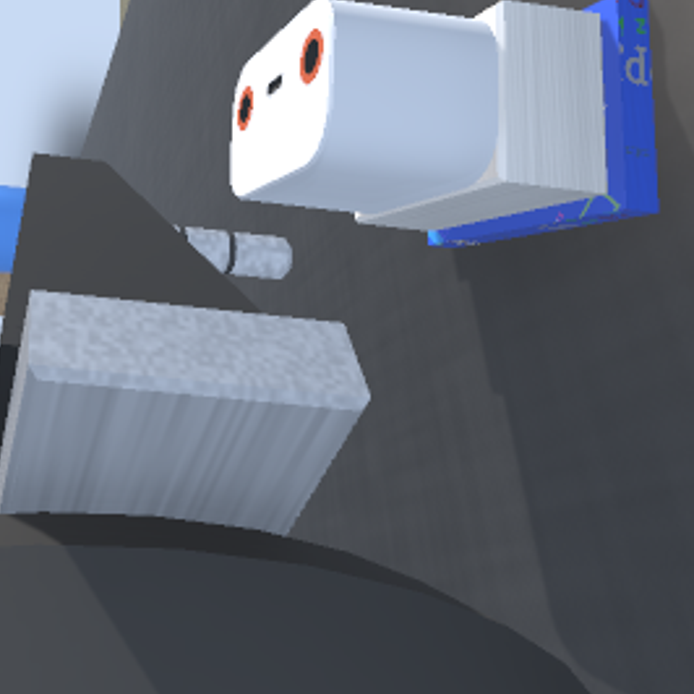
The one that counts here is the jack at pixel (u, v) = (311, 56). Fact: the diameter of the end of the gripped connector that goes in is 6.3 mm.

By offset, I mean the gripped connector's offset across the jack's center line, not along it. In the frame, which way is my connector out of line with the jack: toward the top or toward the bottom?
bottom
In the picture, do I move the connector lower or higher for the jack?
Move it higher in the picture.
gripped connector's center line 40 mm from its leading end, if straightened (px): (26, 230)
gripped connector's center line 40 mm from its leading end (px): (26, 231)
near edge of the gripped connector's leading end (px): (291, 261)
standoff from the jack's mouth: 12.7 mm
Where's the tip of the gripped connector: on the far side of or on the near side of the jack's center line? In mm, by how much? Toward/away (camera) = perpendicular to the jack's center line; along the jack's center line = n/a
near side, 34.2 mm
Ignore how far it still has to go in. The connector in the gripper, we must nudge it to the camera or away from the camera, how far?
Away from the camera, 34.2 mm.
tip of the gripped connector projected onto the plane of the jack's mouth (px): (365, 267)
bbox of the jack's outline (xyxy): [304, 38, 318, 74]
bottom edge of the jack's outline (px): (308, 74)
